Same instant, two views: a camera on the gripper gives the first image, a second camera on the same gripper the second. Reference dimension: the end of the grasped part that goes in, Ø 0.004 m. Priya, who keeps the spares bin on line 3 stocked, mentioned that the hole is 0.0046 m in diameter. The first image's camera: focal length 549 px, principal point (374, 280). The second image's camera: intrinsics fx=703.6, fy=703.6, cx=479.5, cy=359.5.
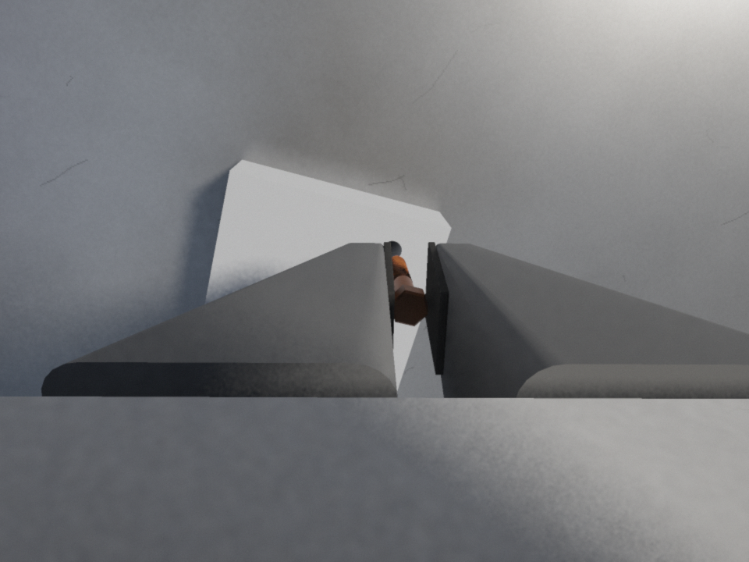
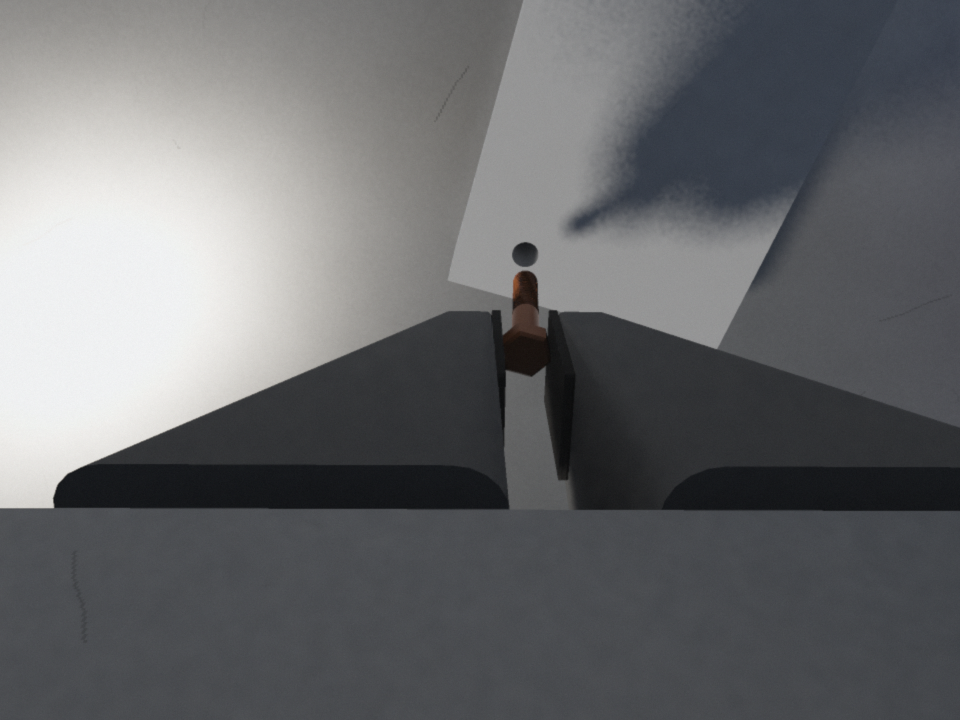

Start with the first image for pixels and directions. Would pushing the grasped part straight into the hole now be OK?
Yes. It's lined up and straight, so slide it straight in.
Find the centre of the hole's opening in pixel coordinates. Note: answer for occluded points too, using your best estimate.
(391, 250)
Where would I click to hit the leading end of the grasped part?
(396, 264)
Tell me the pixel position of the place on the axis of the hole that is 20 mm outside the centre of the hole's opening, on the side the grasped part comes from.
(400, 280)
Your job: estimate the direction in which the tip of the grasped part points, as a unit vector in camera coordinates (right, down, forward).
[-0.06, -0.35, 0.94]
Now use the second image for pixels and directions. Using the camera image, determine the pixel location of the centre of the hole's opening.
(525, 254)
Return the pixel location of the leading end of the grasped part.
(525, 281)
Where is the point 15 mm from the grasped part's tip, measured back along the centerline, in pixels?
(525, 323)
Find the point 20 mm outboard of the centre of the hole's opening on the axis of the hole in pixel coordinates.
(525, 304)
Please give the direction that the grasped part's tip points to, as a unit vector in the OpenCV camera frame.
[0.05, -0.50, 0.87]
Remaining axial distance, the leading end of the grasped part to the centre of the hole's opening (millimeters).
11 mm
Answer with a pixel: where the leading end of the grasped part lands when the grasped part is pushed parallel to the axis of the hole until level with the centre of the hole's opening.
(525, 256)
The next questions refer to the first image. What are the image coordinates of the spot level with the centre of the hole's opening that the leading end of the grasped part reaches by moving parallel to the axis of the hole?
(391, 249)
